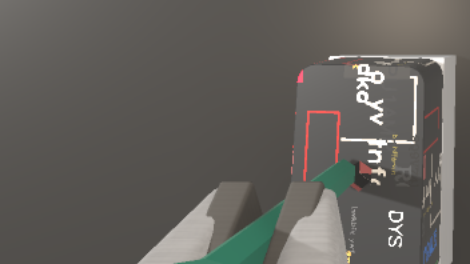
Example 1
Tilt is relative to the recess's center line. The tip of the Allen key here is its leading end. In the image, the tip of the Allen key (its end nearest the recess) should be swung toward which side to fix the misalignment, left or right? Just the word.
right

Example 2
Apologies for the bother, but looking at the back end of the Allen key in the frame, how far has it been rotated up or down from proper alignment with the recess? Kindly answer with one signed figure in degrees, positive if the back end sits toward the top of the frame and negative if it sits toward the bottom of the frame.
+5°

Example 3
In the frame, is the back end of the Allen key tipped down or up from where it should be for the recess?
up

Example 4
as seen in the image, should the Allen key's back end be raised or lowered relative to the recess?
it should be lowered.

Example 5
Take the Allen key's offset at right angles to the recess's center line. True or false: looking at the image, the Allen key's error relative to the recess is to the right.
False

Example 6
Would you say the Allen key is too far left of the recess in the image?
Yes

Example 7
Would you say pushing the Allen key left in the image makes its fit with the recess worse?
Yes

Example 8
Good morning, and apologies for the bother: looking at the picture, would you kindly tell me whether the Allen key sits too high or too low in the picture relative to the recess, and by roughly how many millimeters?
Too high, by 1.1 mm

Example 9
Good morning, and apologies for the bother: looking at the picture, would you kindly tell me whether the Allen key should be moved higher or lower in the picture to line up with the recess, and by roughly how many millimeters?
Lower, by 1.1 mm

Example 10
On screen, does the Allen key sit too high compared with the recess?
Yes
